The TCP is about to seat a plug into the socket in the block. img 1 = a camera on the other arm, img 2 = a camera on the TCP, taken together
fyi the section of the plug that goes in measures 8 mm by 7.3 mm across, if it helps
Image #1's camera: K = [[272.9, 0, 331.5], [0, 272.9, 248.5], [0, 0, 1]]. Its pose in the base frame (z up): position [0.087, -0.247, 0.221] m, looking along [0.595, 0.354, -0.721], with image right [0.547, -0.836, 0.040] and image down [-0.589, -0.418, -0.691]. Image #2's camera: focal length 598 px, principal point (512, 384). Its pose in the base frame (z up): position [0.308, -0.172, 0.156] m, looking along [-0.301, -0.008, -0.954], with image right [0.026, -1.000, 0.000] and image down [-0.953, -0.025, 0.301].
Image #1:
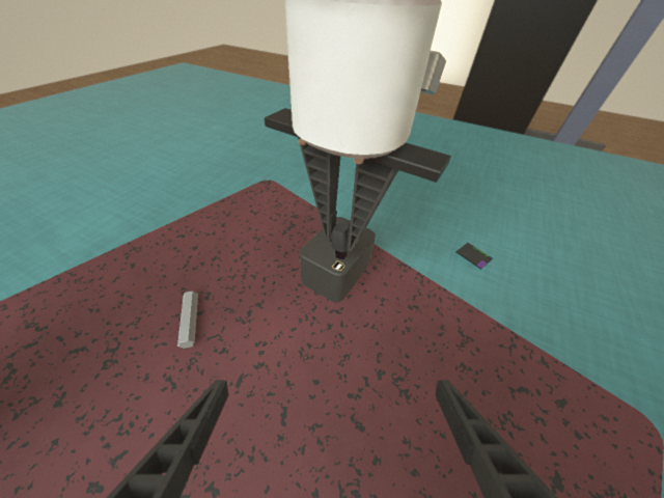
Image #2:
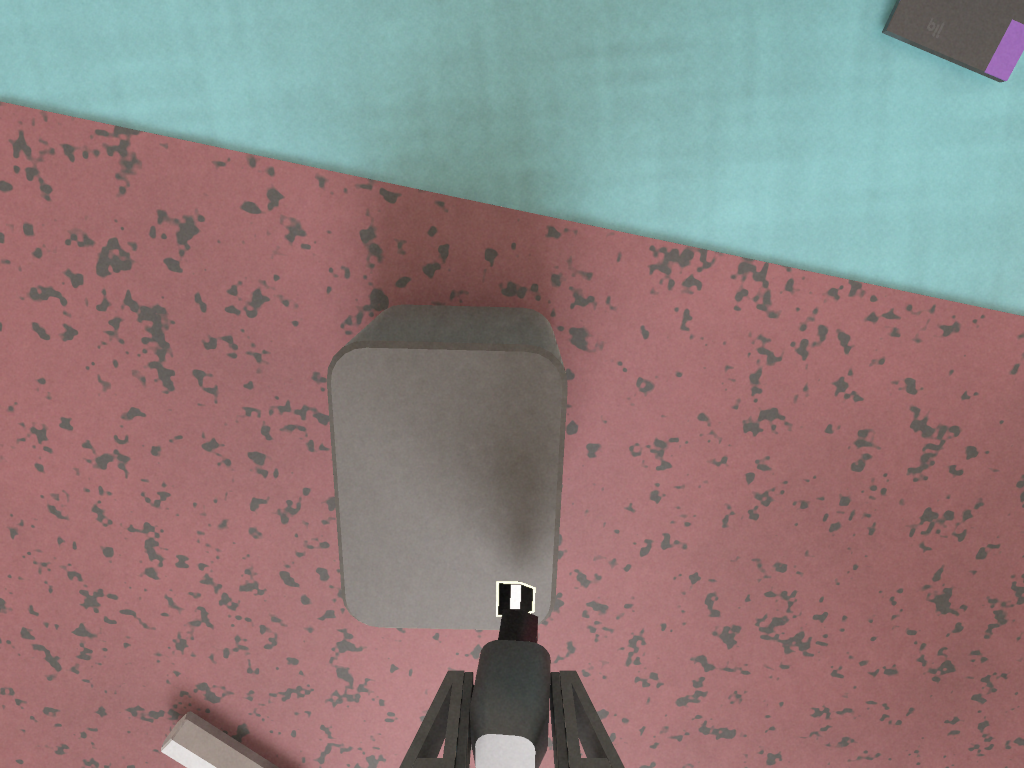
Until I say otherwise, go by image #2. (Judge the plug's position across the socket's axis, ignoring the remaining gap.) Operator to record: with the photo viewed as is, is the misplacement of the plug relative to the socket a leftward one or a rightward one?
Rightward
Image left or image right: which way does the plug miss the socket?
Image right
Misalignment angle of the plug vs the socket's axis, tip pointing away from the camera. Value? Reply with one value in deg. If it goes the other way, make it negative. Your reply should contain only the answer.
0
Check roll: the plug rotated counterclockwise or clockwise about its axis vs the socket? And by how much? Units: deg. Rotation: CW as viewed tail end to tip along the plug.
counterclockwise, 2°
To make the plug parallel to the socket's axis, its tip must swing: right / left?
left
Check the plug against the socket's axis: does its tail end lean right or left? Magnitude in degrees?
left, 5°
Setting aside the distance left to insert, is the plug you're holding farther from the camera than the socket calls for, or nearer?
Nearer
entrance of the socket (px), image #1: (338, 266)
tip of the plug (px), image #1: (341, 256)
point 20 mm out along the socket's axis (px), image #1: (340, 250)
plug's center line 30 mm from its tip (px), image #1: (341, 228)
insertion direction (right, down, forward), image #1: [-0.04, 0.69, 0.72]
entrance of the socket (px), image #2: (515, 599)
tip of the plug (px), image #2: (520, 625)
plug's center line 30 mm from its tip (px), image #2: (505, 755)
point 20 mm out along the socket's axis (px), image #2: (516, 665)
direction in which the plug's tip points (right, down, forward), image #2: [0.09, -0.31, 0.95]
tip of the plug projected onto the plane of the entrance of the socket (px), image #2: (519, 591)
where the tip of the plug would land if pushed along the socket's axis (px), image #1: (340, 264)
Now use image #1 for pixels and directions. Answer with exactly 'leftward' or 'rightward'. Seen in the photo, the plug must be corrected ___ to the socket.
leftward
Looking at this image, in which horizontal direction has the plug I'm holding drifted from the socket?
To the right.
